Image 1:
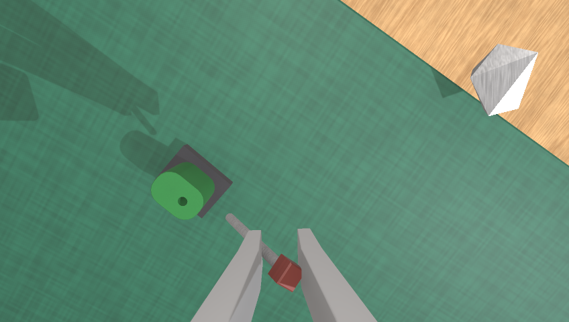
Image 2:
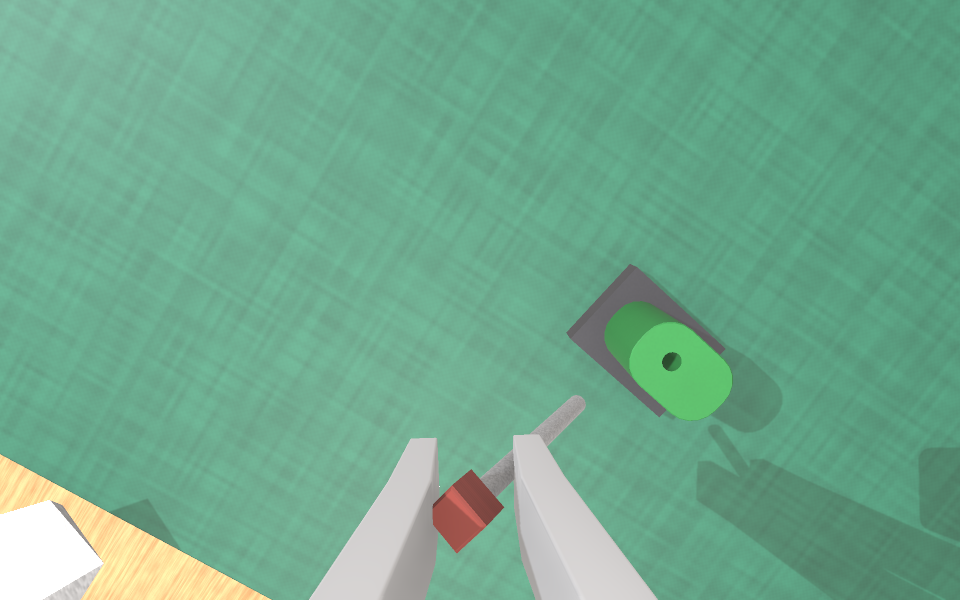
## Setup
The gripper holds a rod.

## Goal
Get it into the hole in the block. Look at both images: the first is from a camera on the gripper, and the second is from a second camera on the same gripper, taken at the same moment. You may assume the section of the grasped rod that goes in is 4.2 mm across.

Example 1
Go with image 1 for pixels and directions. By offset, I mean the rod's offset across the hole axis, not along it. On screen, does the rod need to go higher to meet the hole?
No
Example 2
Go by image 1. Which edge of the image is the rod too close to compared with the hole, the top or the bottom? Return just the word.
top
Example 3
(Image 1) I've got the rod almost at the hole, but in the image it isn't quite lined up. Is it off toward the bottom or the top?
top
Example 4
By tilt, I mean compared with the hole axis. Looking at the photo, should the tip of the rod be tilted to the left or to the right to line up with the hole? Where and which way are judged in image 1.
To the right.
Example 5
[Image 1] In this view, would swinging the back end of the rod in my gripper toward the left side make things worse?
No
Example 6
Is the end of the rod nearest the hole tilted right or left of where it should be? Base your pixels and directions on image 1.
left
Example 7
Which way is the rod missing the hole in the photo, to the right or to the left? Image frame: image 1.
It's missing it to the right.
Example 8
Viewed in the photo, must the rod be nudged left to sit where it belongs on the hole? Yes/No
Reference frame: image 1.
Yes
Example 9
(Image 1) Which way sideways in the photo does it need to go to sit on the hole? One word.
left
